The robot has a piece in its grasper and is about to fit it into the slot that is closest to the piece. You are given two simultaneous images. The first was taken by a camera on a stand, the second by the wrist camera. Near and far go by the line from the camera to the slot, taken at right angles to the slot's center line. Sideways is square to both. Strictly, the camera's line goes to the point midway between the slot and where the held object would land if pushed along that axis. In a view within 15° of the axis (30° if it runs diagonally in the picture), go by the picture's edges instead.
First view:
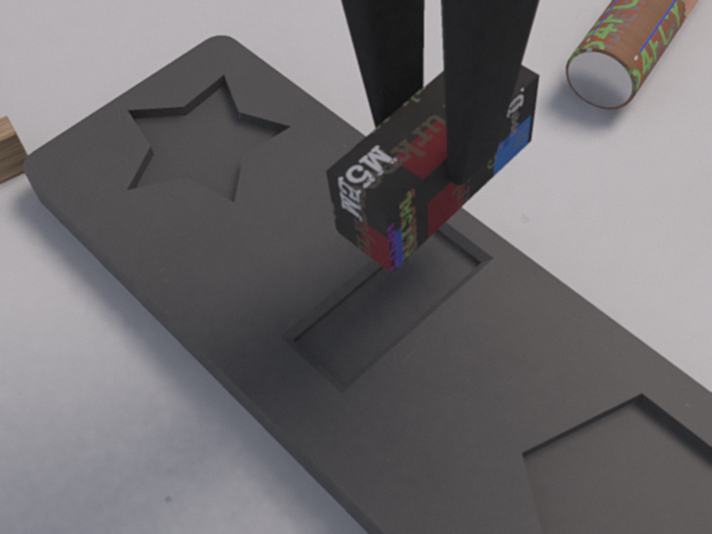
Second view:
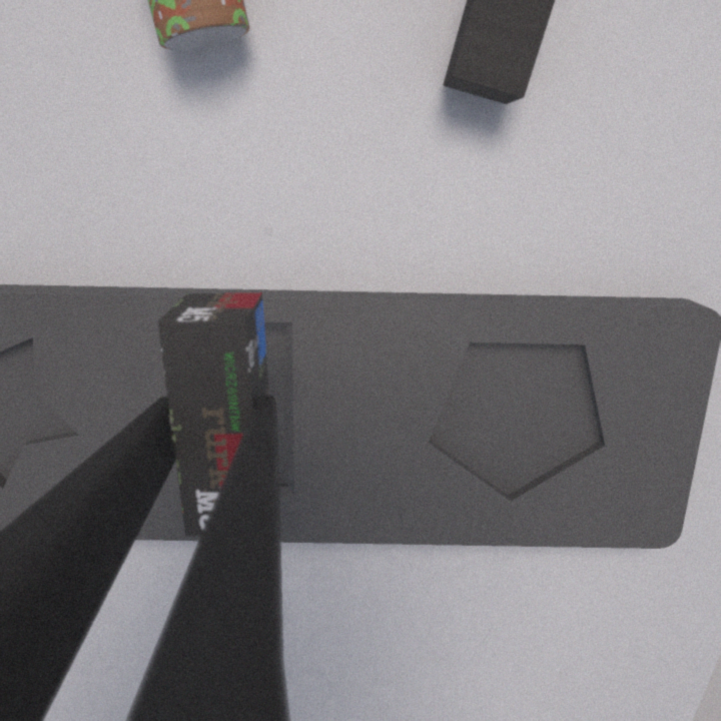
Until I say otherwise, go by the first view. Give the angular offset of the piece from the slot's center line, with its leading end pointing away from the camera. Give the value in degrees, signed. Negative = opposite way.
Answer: 1.7

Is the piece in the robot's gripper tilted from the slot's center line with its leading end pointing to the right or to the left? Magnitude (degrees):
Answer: right, 1.8°

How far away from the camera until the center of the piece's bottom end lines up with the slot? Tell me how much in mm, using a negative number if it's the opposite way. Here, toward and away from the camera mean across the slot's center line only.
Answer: -11.4

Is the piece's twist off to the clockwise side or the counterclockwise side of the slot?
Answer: counterclockwise

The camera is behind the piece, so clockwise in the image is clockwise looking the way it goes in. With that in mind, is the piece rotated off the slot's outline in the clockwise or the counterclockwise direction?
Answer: It's rotated off in the counterclockwise direction.
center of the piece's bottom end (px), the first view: (436, 185)
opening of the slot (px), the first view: (389, 296)
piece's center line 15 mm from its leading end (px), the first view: (435, 141)
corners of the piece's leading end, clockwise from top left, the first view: (336, 232), (476, 107), (531, 141), (391, 273)
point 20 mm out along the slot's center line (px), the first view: (387, 247)
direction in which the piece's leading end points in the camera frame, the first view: [0.08, 0.53, 0.84]
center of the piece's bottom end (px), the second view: (233, 393)
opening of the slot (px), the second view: (255, 412)
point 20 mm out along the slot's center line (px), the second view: (242, 443)
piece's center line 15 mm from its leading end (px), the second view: (219, 421)
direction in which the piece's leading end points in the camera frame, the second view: [0.00, -0.35, 0.94]
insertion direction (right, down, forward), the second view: [0.00, -0.31, 0.95]
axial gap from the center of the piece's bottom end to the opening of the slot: 27.2 mm
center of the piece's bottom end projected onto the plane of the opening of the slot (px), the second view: (252, 357)
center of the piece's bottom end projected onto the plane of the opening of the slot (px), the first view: (433, 256)
